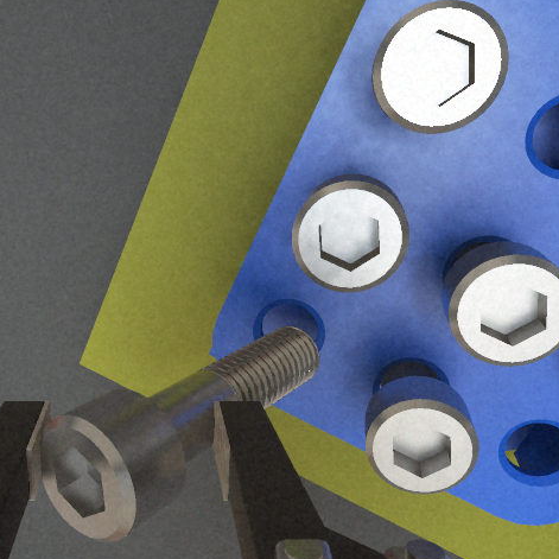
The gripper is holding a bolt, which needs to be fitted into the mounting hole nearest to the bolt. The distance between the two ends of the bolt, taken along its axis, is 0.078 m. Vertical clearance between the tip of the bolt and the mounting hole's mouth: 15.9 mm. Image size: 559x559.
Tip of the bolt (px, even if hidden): (293, 353)
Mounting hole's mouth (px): (288, 333)
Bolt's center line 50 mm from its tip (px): (175, 424)
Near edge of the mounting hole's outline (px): (295, 306)
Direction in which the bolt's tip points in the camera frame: [0.65, -0.27, 0.72]
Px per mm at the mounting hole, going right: 3.6
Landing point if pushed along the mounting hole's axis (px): (298, 334)

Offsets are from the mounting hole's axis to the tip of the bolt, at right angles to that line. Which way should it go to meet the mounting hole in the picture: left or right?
Left

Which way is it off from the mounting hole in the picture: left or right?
Right

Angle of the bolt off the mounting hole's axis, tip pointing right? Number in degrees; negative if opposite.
+23

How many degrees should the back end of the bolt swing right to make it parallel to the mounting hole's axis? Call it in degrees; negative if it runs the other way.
+23

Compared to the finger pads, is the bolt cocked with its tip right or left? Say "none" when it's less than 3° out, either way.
Right

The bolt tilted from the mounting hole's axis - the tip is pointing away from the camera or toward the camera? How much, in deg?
Toward, 6°
